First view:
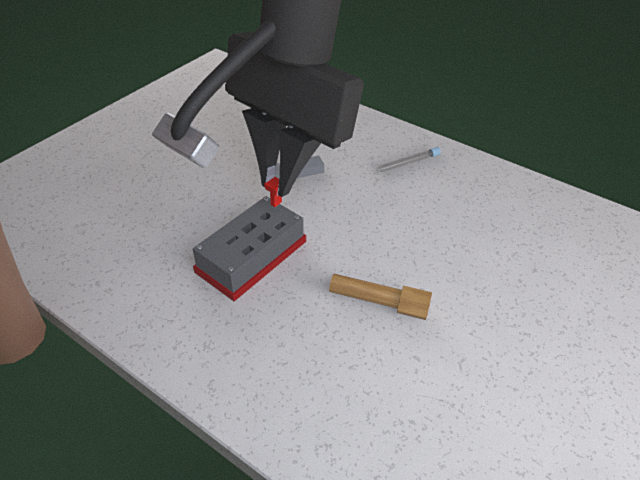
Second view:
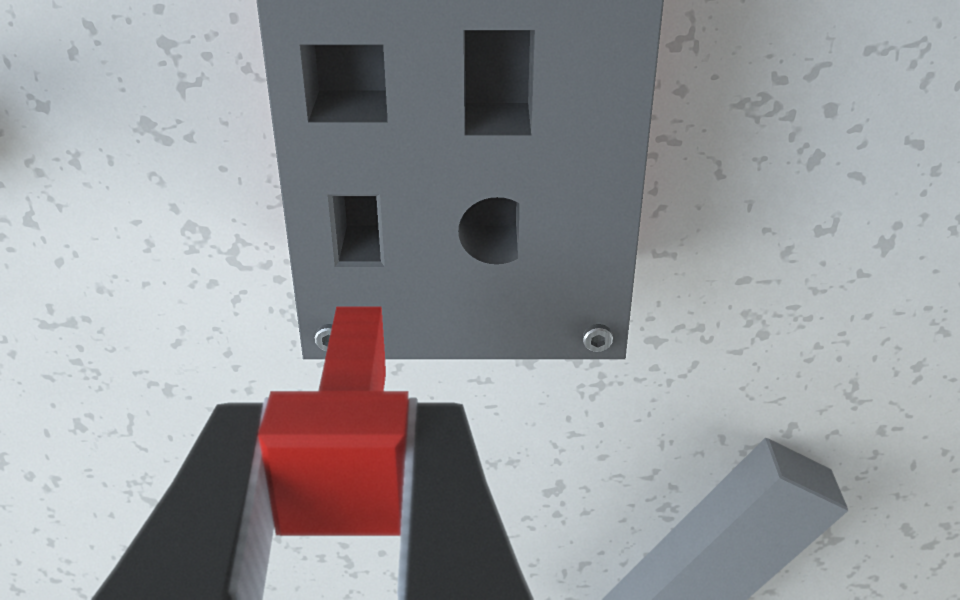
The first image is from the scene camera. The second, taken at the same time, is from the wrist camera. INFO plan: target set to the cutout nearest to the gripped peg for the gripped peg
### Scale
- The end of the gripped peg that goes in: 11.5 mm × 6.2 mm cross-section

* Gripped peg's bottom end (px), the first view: (276, 203)
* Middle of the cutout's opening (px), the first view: (279, 225)
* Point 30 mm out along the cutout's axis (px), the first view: (279, 205)
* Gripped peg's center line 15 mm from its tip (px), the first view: (275, 192)
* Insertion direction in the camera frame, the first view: [-0.02, 0.70, 0.71]
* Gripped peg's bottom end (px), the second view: (361, 340)
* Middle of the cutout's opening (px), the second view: (356, 231)
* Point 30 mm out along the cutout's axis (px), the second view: (334, 339)
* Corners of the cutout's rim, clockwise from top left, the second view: (332, 198), (376, 198), (380, 263), (338, 263)
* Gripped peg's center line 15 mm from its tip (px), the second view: (350, 411)
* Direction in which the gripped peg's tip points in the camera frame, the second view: [0.00, -0.57, 0.82]
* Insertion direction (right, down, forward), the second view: [0.00, -0.57, 0.82]
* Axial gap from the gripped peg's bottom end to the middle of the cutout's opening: 30.3 mm
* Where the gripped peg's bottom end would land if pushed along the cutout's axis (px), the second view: (380, 231)
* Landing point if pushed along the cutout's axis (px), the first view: (277, 223)

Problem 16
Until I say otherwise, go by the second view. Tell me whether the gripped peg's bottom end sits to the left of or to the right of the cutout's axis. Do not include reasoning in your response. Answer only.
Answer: Right

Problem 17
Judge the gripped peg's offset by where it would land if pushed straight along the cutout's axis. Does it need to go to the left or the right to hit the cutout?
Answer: left

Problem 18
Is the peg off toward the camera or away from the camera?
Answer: toward the camera

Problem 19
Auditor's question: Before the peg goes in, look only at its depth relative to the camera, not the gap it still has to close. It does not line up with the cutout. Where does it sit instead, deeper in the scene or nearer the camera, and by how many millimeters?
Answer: Nearer the camera, 0.9 mm

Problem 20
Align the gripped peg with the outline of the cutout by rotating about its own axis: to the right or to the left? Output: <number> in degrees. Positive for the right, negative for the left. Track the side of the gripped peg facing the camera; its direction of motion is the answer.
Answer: 0

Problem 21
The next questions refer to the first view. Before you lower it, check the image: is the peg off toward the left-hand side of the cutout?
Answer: Yes

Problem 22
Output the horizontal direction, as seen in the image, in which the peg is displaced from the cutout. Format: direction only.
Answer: left
